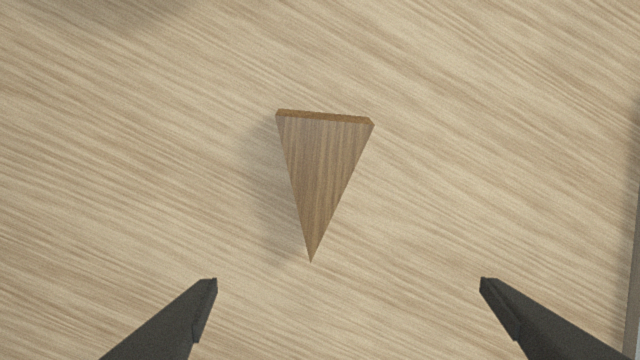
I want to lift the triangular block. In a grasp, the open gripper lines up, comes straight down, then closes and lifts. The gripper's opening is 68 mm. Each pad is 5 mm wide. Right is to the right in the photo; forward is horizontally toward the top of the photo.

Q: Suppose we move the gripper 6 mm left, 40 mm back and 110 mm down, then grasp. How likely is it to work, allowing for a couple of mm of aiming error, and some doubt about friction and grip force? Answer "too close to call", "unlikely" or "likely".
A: likely

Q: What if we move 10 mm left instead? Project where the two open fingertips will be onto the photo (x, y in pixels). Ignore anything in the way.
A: (180, 285) and (443, 284)

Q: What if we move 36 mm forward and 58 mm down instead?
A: (244, 112) and (430, 113)

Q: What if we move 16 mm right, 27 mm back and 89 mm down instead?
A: (295, 237) and (438, 237)

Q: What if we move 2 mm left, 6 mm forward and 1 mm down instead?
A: (208, 262) and (472, 262)

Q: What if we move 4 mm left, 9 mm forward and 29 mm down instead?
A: (222, 210) and (436, 210)

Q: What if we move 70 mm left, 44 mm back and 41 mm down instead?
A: (60, 335) and (242, 334)
